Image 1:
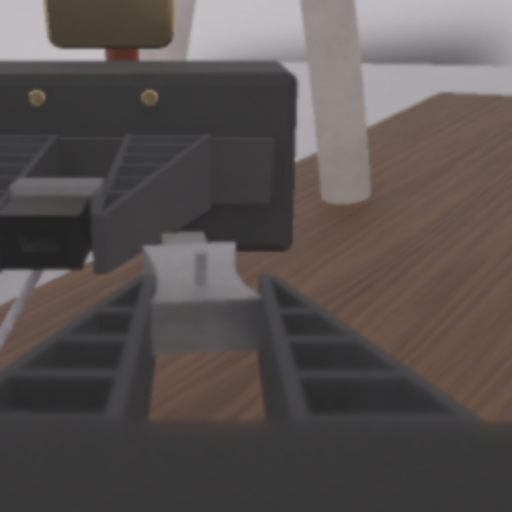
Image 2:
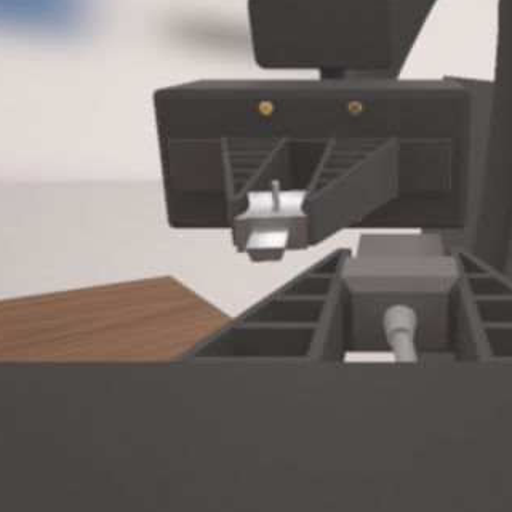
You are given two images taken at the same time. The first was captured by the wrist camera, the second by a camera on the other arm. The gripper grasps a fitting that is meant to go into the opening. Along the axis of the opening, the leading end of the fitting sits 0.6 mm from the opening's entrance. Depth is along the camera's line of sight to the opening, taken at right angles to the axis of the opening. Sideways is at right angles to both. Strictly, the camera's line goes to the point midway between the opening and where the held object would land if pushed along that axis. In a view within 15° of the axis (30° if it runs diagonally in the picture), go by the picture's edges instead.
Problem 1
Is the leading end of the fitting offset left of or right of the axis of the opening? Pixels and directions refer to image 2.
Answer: Left
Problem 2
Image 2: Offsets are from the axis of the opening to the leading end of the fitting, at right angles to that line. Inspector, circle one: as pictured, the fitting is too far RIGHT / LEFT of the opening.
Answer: Left
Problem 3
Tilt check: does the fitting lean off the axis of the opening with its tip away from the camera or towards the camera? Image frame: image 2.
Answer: Towards
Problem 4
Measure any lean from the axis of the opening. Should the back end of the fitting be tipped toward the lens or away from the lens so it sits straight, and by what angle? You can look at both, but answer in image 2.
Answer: Toward the lens, 3.3°
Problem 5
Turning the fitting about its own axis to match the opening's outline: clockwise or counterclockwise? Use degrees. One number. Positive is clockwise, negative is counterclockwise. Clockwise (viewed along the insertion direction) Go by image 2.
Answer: 0.0
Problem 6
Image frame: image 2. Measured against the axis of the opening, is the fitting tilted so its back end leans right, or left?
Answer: Left
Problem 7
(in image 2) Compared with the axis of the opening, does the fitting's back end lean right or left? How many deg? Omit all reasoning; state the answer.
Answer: Left, 6.6°
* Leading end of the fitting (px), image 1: [182, 240]
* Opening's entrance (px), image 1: [38, 242]
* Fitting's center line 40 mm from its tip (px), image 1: [207, 326]
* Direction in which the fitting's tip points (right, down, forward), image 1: [-0.11, -0.29, 0.95]
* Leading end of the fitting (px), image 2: [265, 254]
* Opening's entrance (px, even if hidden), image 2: [399, 259]
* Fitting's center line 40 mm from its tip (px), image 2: [279, 206]
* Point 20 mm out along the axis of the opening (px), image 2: [399, 229]
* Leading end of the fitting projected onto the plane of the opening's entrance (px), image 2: [265, 255]
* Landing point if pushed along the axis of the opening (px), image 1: [182, 239]
